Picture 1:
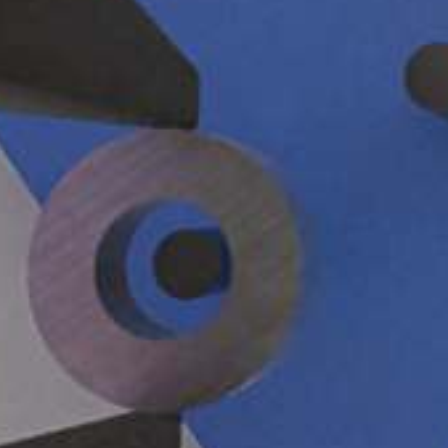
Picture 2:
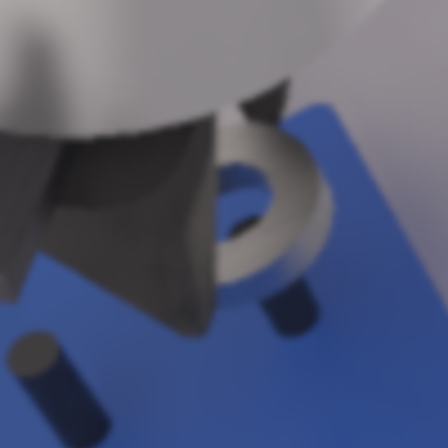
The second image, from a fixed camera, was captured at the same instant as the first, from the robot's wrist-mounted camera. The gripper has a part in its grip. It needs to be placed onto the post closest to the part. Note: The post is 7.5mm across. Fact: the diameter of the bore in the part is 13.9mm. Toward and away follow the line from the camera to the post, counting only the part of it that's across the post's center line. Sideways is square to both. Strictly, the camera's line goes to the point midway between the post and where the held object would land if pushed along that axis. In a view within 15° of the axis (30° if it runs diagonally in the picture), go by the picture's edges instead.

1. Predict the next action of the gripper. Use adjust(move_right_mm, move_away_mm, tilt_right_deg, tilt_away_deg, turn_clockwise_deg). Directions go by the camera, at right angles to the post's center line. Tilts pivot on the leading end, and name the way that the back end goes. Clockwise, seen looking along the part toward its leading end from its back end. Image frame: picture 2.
adjust(1.1, -0.8, 0, 0, 0)
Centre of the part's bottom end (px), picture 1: (191, 265)
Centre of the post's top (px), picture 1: (186, 264)
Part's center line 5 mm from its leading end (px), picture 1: (170, 268)
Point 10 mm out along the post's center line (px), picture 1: (143, 270)
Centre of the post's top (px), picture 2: (251, 236)
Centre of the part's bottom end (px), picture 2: (238, 228)
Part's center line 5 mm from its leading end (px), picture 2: (227, 209)
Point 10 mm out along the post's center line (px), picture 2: (230, 197)
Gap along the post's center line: 2.0 mm
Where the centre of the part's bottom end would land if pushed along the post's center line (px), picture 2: (242, 236)
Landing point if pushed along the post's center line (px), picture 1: (198, 264)
